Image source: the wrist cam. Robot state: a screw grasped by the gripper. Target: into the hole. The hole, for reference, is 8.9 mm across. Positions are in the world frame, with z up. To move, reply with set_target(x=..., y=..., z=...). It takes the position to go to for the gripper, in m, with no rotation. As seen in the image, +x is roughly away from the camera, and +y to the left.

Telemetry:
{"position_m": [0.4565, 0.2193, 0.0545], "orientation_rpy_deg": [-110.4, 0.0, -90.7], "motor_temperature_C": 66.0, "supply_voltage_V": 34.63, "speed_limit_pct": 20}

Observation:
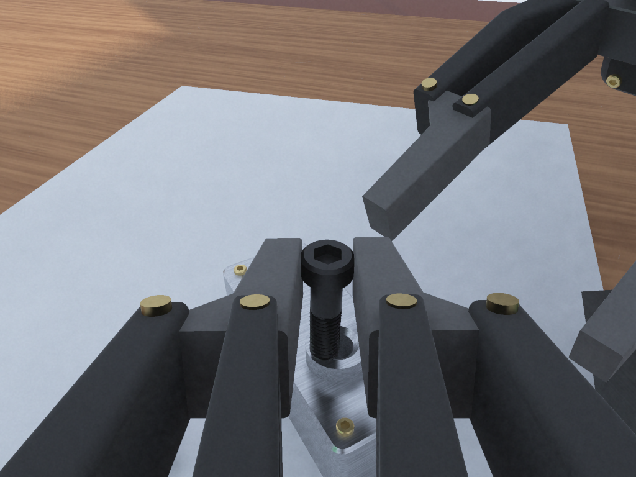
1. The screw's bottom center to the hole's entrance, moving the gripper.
set_target(x=0.4603, y=0.2157, z=0.0531)
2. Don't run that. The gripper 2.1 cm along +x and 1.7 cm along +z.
set_target(x=0.4775, y=0.2193, z=0.0715)
